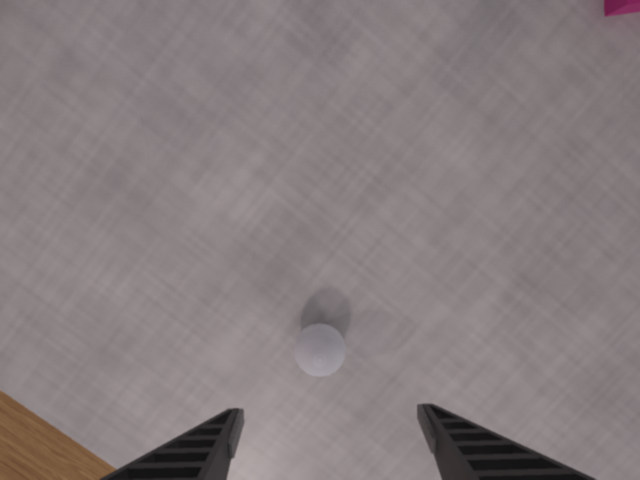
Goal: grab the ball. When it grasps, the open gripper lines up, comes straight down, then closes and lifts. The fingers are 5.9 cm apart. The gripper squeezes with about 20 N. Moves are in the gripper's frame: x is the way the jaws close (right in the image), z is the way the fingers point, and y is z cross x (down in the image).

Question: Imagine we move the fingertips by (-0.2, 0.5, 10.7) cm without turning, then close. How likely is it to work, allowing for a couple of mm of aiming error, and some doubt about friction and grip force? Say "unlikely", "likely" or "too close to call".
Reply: unlikely

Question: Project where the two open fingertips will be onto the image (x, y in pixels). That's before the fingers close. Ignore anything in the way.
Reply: (272, 321) and (372, 319)
